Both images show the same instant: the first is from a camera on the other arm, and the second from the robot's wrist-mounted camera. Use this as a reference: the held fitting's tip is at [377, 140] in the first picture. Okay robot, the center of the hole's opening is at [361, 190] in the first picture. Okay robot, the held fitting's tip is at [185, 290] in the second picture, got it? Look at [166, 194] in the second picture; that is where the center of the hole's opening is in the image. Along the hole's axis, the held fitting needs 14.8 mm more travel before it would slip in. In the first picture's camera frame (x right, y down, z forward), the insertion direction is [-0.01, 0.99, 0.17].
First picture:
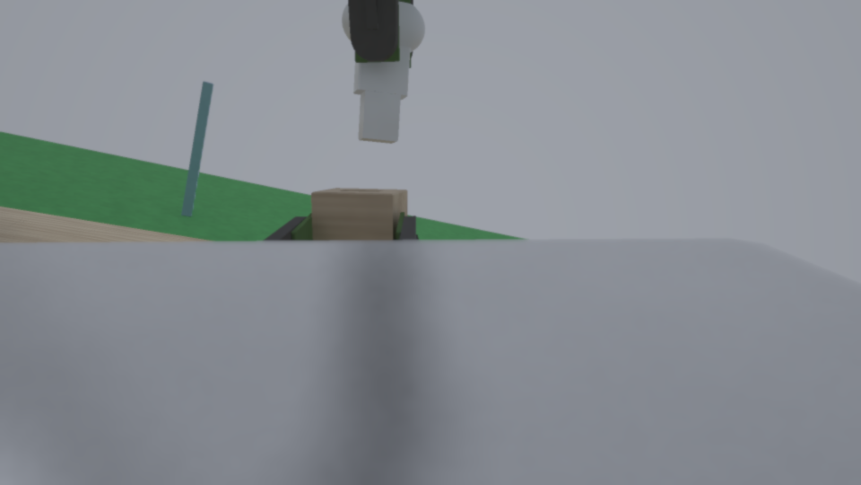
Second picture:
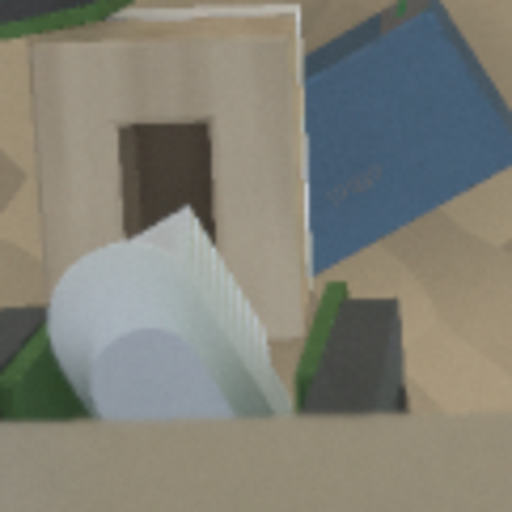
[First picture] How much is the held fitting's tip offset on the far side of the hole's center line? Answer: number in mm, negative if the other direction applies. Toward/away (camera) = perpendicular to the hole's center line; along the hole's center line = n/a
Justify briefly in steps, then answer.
Tip at [377, 140], hole at [361, 190]
Gap along the axis ≈ 14.8 mm
Pushed straight in, it lands at [378, 190]
Its miss has a component of 0.3 px further from the camera
Scale that way ≈ 0.22 px/mm
Offset = 0.3 / 0.22 = 1.4 mm
Answer: +1.4

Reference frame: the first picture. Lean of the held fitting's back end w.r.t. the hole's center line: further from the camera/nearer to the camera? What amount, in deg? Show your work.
If it were straight, the held fitting would be seen about 92° from end-on
It's seen about 97° from end-on
Its back end leans 97 - 92 = 5° further from the camera, so its tip points nearer to the camera
Answer: Further, 5 degrees

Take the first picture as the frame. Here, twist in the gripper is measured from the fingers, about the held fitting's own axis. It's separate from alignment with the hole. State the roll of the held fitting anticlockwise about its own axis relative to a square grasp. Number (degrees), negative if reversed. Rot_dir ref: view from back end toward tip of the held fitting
+28

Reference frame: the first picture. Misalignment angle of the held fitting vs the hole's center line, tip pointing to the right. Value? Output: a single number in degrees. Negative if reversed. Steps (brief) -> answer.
Tip at [377, 140]
20 mm back along its center line: [381, 73]
If it were straight, that would be at [377, 71]
The difference has a component of 4.1 px to the right
At about 3.39 px/mm, that's 4.1 / 3.39 = 1.2 mm
Its back end leans asin(1.2 / 20) = 3° that way, so its tip points to the left
Answer: -3

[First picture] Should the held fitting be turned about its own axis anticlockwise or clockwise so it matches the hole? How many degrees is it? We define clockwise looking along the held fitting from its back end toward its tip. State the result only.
Clockwise, 28 degrees

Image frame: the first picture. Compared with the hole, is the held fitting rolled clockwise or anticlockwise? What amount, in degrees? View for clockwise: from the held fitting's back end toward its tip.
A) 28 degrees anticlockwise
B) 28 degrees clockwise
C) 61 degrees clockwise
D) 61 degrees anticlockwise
A

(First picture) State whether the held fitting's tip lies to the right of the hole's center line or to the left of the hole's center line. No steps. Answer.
Right

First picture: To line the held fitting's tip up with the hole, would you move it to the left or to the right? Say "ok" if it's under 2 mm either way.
Left

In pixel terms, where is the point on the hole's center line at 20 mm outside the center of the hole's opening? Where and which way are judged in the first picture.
[361, 122]

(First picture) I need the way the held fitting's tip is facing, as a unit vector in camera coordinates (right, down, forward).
[-0.06, 1.00, 0.07]

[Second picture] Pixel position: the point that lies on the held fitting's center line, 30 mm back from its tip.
[196, 412]

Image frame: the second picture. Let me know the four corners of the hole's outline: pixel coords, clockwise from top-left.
[116, 126], [209, 123], [216, 261], [124, 264]

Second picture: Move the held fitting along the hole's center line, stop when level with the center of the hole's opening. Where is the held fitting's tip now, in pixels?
[200, 248]

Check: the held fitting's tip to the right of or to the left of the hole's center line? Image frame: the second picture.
Right

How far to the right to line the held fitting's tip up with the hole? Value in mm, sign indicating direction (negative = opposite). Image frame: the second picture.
-2.6
